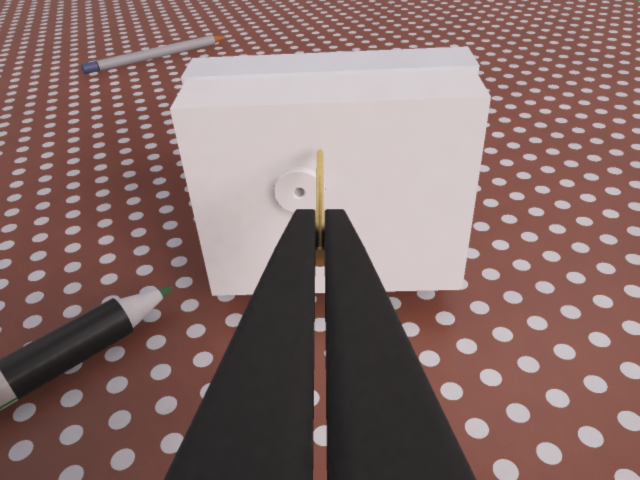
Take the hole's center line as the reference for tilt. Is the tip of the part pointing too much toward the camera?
No
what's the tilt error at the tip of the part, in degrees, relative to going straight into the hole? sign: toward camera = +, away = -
-3°
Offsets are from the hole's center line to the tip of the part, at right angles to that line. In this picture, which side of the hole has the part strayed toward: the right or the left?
It has strayed toward the right.
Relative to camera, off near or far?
Near
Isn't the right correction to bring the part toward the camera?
No
